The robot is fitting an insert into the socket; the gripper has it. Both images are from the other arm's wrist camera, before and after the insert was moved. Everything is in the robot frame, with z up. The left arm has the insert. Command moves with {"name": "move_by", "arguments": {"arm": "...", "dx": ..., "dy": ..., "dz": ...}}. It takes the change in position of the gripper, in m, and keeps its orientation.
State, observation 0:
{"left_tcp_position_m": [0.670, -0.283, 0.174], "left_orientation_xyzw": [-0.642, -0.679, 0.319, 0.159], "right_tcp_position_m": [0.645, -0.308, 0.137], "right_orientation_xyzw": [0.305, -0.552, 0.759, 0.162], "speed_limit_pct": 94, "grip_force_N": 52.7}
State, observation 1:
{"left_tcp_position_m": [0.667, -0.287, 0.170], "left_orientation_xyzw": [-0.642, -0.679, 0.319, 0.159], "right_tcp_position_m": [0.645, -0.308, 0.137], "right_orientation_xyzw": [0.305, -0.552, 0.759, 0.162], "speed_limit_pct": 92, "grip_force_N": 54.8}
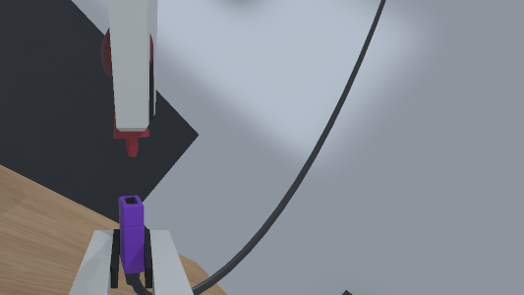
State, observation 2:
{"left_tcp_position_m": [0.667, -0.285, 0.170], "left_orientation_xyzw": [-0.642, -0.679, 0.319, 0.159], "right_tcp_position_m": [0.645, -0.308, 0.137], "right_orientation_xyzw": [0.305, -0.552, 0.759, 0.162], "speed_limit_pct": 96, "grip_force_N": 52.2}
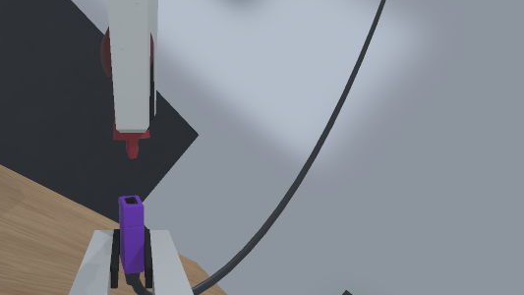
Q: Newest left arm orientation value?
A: [-0.642, -0.679, 0.319, 0.159]

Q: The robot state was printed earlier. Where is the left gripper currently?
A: [0.667, -0.285, 0.170]
